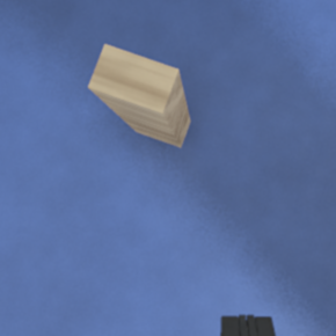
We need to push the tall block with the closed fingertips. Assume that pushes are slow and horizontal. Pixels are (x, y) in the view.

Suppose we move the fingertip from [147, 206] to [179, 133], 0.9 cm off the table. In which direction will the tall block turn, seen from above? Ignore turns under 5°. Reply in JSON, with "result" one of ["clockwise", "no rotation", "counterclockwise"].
{"result": "counterclockwise"}

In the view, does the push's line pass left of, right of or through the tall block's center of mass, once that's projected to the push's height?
Right of it

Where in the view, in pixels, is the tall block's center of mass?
[152, 108]
